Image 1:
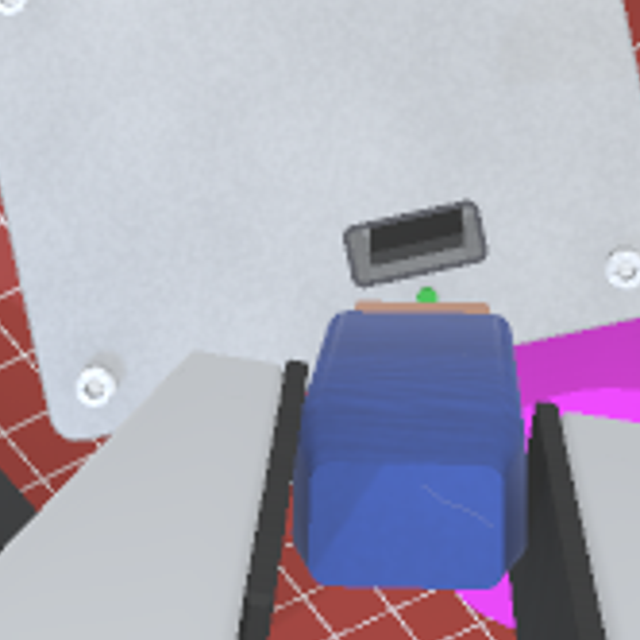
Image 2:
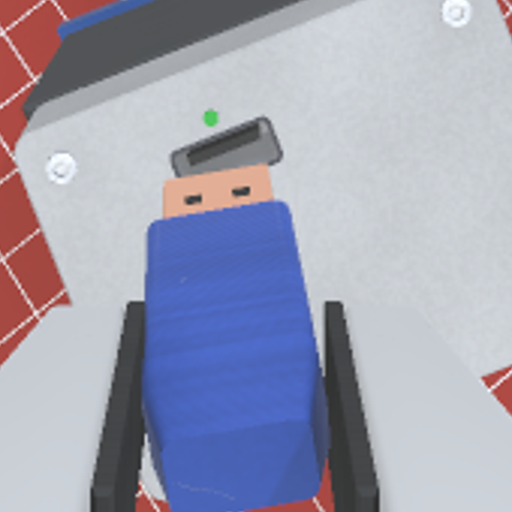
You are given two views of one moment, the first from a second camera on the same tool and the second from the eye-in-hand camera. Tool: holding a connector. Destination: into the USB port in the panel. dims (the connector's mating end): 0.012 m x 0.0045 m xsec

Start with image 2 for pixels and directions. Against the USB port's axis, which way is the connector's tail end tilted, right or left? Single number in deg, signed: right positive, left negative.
3
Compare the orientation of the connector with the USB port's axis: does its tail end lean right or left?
Right
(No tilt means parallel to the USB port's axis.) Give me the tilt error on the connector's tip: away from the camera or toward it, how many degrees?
Toward the camera, 8°
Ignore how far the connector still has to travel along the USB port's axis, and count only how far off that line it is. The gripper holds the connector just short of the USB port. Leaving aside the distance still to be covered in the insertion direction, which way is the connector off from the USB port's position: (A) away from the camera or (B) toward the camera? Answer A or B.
B
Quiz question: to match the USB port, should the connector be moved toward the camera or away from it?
Away from it
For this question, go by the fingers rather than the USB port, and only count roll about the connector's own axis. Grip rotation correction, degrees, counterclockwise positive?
-9°
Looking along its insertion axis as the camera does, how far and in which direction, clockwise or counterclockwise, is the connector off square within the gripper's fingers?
It's 9° counterclockwise off square in the fingers.
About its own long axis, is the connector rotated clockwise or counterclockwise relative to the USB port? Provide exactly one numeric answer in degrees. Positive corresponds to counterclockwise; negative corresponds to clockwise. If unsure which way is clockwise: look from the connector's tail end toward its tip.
-13
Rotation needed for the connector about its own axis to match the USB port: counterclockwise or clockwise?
Counterclockwise
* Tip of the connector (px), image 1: x=422, y=328
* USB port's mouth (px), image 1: x=415, y=244
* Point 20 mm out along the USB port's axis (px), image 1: x=416, y=329
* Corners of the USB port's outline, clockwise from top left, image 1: x=348, y=232, x=471, y=205, x=482, y=255, x=359, y=282
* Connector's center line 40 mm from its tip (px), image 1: x=408, y=501
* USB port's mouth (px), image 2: x=226, y=156
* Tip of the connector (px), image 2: x=218, y=189
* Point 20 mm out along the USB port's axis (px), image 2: x=225, y=217
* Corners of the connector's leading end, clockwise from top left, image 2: x=162, y=179, x=267, y=162, x=273, y=198, x=169, y=216
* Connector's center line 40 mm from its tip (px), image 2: x=238, y=435
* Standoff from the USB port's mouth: 16 mm
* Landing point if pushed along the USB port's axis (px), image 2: x=220, y=144
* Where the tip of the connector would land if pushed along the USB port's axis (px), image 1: x=421, y=261
